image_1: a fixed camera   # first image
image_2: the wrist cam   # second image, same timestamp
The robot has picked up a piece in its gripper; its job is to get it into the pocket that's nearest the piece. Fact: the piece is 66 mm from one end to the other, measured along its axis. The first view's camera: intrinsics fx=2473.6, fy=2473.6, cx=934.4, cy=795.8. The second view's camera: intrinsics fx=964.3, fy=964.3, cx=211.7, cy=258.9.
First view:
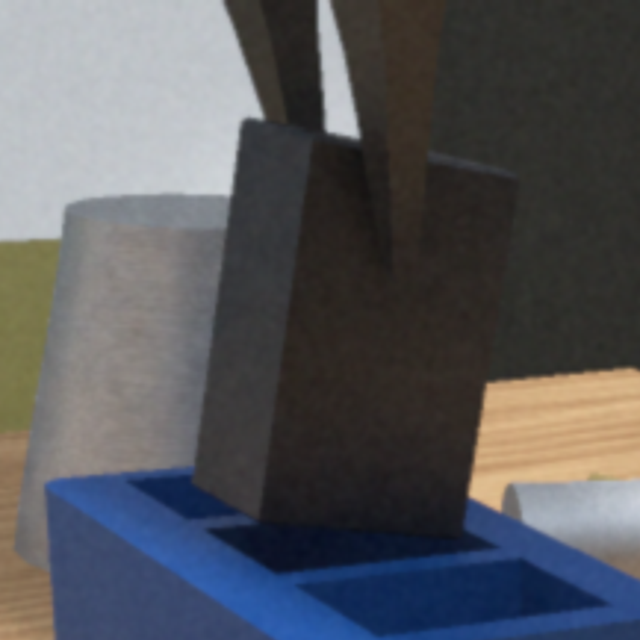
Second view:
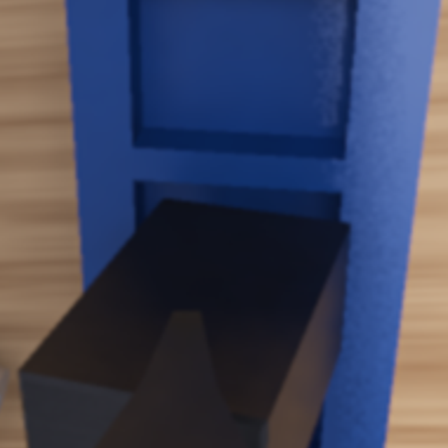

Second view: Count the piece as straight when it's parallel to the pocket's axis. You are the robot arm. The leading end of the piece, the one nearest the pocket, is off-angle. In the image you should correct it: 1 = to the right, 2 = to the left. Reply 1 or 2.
2
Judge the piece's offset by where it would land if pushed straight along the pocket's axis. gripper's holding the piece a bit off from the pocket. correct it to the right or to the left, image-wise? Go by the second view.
to the left
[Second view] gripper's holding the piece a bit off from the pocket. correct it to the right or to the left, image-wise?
to the left
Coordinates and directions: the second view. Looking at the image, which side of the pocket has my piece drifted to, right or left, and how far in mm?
Right, 4.7 mm
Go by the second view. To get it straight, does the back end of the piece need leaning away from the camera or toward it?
Toward the camera
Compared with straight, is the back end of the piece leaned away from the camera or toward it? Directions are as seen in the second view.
Away from the camera
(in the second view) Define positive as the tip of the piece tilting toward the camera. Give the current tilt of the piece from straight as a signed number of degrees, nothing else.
2
